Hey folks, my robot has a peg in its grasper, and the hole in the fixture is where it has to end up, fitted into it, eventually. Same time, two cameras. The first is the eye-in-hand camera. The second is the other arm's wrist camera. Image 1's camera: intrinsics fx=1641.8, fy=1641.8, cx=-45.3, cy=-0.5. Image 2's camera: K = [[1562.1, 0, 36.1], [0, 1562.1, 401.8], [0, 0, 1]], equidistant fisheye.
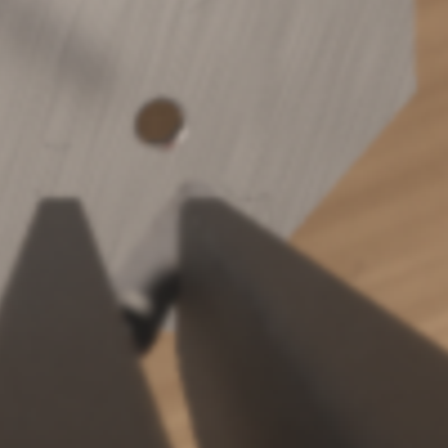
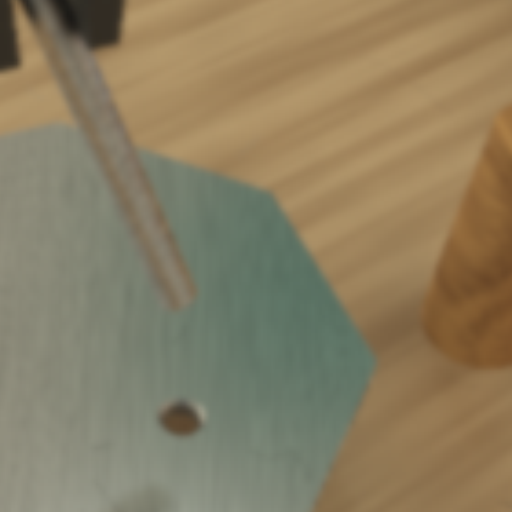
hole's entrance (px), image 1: [161, 124]
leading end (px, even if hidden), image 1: [195, 204]
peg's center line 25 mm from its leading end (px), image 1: [169, 247]
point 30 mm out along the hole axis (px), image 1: [235, 215]
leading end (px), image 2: [179, 300]
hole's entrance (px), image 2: [181, 417]
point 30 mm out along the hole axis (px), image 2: [200, 262]
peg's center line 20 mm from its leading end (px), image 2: [124, 176]
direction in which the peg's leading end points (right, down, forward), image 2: [0.37, 0.66, 0.66]
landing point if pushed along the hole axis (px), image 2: [165, 424]
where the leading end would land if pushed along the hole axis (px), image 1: [140, 130]
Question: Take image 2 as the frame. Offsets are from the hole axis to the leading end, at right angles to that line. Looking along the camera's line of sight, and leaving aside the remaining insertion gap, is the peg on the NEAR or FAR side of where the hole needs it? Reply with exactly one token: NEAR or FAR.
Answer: NEAR
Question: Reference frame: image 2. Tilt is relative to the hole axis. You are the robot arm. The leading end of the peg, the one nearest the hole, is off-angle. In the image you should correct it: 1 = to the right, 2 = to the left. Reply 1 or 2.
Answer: 2
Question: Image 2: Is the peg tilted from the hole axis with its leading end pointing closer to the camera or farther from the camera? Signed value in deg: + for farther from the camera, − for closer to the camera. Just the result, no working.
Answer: -3.1
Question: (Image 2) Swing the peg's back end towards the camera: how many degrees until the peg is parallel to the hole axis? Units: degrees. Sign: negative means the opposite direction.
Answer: 3.1
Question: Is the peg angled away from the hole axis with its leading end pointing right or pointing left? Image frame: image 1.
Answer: right
